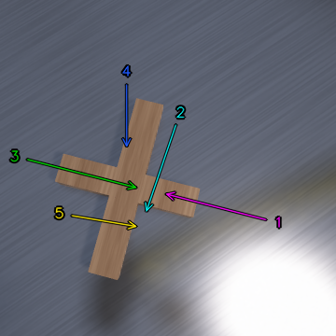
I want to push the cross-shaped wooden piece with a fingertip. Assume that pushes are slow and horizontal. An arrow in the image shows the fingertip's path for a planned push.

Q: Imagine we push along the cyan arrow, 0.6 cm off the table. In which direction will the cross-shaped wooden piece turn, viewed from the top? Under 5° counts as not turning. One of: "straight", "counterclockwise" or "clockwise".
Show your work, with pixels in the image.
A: The push goes from [175, 124] to [146, 210].
In the image, it goes mostly down.
The center of mass is at [127, 186].
The push's line passes right of the center of mass.
Pushing down, right of the center of mass, turns it clockwise.
Answer: clockwise
